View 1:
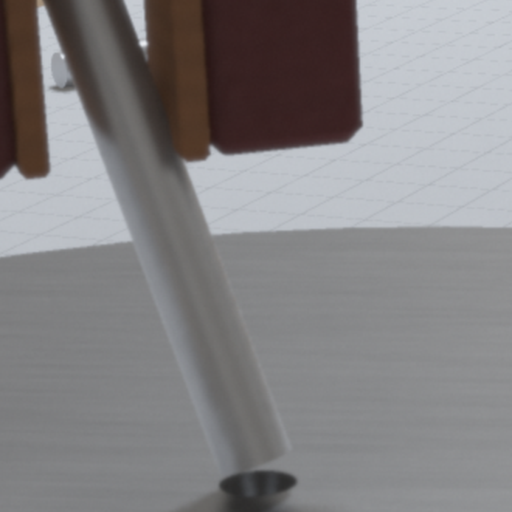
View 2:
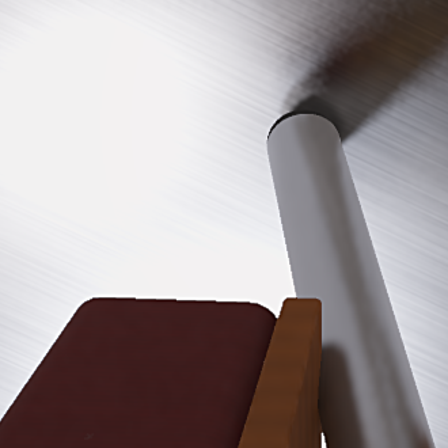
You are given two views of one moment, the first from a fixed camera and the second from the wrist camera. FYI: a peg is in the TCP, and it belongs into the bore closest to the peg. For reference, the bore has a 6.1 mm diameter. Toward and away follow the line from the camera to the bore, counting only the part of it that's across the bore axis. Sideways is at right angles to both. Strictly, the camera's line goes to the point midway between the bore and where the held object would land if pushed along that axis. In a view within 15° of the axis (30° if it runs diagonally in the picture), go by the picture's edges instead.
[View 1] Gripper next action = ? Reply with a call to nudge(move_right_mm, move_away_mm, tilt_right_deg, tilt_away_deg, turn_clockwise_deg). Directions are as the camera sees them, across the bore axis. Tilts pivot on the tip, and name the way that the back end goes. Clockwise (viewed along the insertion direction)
nudge(0.1, 0.8, 17, -11, 0)
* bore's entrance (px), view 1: [258, 483]
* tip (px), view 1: [255, 461]
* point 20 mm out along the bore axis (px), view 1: [242, 235]
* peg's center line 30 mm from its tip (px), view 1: [119, 97]
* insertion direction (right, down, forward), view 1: [0.06, 0.95, 0.29]
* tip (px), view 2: [303, 145]
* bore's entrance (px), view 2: [304, 145]
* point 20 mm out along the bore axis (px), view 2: [265, 248]
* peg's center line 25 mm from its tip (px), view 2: [359, 367]
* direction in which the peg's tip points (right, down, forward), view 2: [-0.20, -0.51, 0.83]
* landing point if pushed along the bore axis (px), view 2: [306, 137]
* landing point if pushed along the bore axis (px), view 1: [257, 486]
